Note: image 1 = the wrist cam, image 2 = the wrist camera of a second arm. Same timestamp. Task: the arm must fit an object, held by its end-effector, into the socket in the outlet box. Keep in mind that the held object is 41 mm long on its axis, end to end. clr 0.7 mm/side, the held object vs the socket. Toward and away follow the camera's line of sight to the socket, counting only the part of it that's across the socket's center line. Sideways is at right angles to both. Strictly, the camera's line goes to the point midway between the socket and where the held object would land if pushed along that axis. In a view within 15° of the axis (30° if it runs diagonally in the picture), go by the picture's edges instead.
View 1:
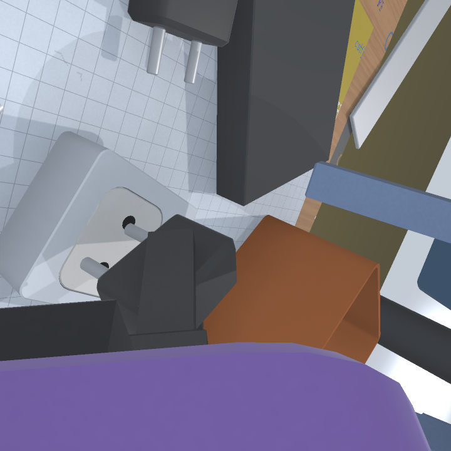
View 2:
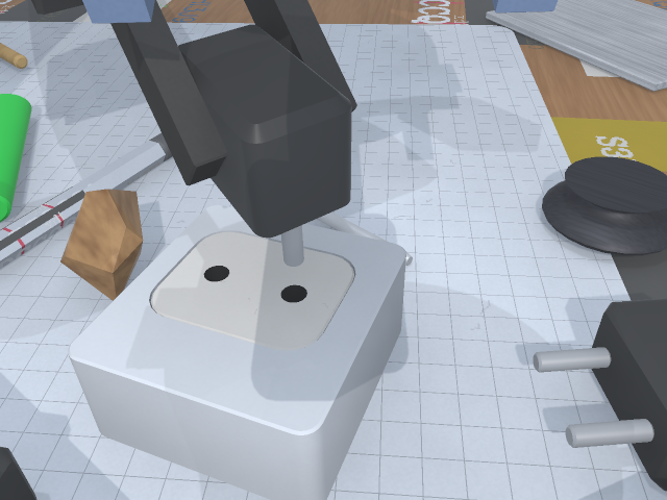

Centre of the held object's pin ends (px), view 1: [107, 245]
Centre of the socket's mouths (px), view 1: [115, 245]
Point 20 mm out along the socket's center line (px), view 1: [150, 270]
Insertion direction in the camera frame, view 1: [-0.74, -0.37, 0.56]
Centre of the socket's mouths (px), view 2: [254, 283]
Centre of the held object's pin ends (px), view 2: [272, 235]
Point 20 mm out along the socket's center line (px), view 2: [244, 207]
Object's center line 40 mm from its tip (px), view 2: [254, 72]
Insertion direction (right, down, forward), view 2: [0.02, 0.79, 0.61]
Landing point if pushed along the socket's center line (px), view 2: [275, 258]
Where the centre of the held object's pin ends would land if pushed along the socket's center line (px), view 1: [96, 237]
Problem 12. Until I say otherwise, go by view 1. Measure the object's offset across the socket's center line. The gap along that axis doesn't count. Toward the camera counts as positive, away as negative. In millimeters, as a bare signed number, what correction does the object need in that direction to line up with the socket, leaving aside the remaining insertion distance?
-9.5
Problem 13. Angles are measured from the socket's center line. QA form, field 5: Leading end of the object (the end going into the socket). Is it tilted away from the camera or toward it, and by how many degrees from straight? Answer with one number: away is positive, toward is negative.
-6°
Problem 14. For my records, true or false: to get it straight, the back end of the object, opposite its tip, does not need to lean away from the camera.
True
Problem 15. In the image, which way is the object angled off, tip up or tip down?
Tip down
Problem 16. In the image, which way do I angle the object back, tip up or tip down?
Tip up
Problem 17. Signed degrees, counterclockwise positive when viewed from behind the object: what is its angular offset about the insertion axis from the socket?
-36
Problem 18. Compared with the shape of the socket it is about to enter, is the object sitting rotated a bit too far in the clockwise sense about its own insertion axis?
Yes
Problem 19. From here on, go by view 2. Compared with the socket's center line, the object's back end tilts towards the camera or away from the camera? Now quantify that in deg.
Towards, 8°
